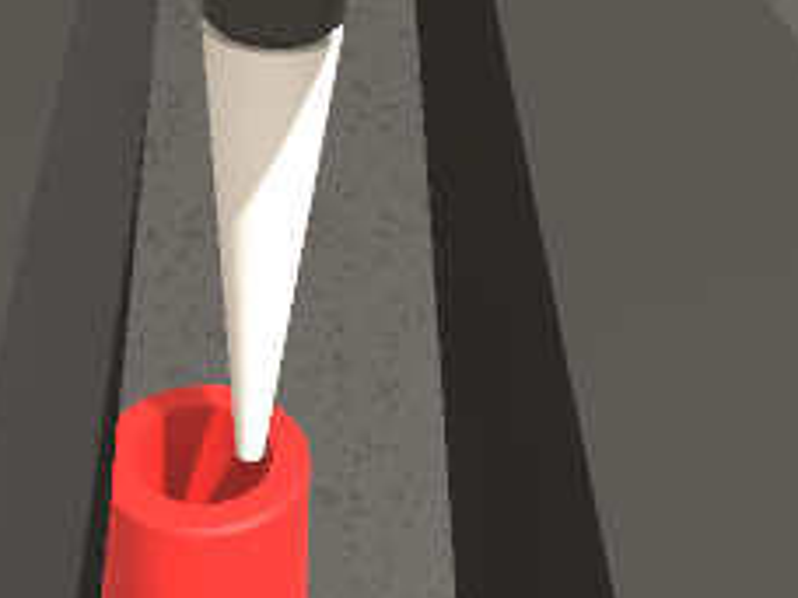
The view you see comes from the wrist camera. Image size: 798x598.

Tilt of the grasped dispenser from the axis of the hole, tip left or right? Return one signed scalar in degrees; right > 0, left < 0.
-2.4

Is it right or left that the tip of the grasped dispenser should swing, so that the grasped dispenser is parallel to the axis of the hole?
right

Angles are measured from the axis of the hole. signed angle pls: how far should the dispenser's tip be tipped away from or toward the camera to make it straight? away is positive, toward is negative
+9.1°

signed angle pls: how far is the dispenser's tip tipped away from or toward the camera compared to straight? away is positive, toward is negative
-9.1°

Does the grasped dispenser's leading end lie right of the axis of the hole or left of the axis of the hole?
right

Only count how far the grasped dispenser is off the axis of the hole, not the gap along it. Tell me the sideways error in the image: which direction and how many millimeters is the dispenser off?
Right, 3 mm

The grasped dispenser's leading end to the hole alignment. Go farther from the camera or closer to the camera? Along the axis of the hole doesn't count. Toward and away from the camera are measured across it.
farther

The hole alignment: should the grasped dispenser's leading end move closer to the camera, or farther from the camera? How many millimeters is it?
farther, 1 mm

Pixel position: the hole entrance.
(203, 453)

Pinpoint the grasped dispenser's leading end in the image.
(249, 453)

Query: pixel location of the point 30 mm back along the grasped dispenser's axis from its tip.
(269, 81)

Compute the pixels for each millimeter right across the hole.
13.4

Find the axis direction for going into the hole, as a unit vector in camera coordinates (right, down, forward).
[-0.01, 0.91, 0.42]

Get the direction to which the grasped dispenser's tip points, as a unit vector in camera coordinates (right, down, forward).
[-0.05, 0.96, 0.27]

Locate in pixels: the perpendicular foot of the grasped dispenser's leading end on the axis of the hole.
(203, 440)

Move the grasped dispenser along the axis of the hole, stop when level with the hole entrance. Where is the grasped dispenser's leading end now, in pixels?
(249, 466)
